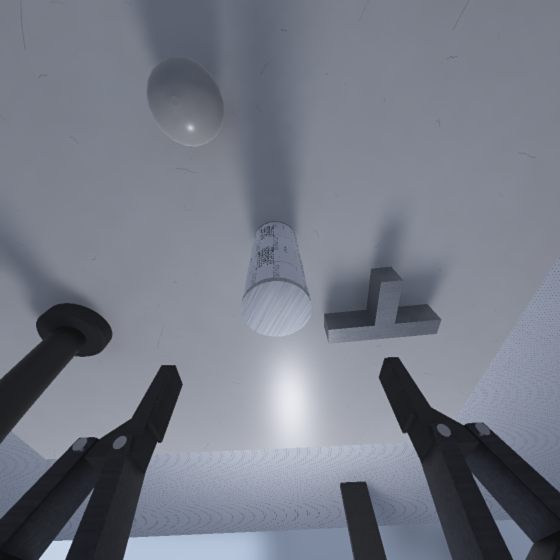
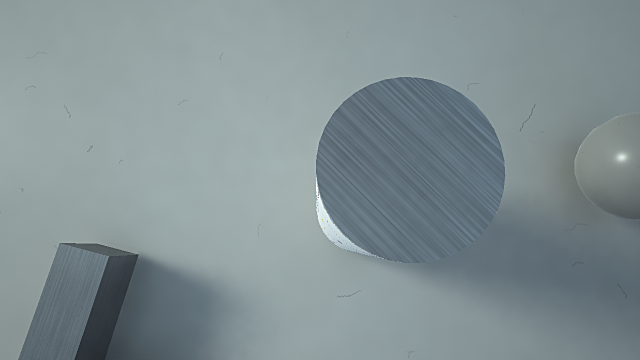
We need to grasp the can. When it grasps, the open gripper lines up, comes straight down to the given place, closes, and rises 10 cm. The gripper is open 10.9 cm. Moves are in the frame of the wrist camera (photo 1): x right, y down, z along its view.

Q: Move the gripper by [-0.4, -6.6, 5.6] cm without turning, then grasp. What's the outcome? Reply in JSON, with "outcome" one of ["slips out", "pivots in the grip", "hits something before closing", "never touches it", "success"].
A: {"outcome": "slips out"}
